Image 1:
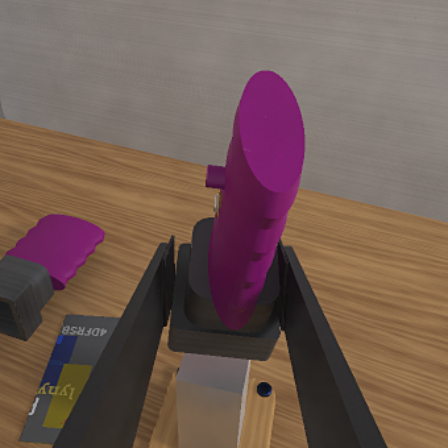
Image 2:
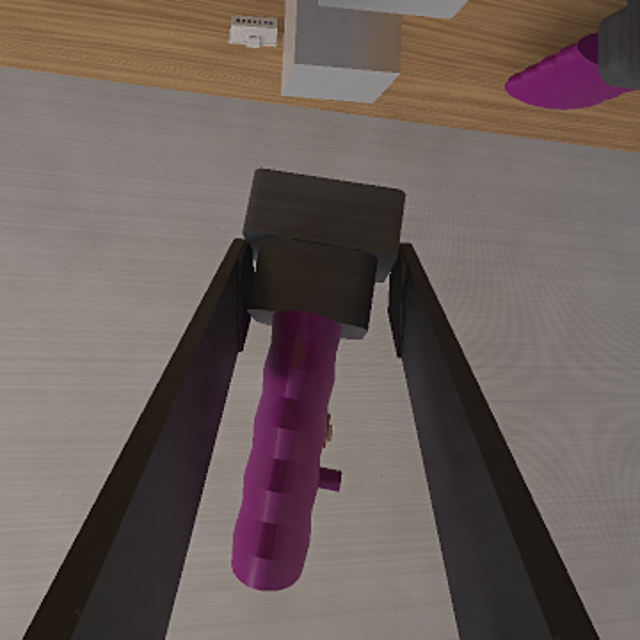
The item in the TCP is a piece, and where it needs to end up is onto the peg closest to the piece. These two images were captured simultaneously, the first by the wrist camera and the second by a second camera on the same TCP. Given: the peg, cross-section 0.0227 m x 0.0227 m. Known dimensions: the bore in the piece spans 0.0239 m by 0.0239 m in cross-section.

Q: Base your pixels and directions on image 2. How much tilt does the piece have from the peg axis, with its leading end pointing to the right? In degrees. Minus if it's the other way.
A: 7

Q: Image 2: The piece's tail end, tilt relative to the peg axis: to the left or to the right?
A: left

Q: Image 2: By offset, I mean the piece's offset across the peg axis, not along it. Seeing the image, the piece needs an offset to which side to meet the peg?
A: The right

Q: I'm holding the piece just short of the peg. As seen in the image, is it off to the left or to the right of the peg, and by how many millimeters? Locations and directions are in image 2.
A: To the left, 1 mm

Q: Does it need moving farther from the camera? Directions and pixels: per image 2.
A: Yes.

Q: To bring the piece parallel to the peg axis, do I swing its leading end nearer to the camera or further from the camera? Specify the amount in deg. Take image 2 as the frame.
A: nearer, 9°

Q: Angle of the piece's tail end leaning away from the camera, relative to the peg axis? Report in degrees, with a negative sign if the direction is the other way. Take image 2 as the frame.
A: -9

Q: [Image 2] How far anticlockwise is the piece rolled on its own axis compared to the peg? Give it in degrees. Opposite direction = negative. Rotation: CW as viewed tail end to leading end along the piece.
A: 11

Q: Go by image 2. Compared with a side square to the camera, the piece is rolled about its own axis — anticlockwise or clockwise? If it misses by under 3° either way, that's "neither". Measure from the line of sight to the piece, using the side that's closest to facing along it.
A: neither
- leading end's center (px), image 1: x=220, y=311
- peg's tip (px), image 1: x=215, y=359
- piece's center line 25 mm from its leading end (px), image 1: x=233, y=263
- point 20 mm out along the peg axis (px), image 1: x=217, y=321
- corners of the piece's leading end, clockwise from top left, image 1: x=175, y=267, x=266, y=277, x=270, y=362, x=166, y=351
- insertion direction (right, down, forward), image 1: [0.00, 0.78, 0.62]
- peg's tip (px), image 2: x=336, y=85
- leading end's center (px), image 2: x=328, y=200
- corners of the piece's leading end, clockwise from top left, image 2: x=253, y=166, x=407, y=189, x=390, y=229, x=265, y=209
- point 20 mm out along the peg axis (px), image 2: x=333, y=172
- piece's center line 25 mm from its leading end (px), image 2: x=309, y=314
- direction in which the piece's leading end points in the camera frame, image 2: [0.18, -0.95, 0.27]
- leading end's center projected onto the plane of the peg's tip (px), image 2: x=333, y=82
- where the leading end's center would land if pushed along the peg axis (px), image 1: x=217, y=363

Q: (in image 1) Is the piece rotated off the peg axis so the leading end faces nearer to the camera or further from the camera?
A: further
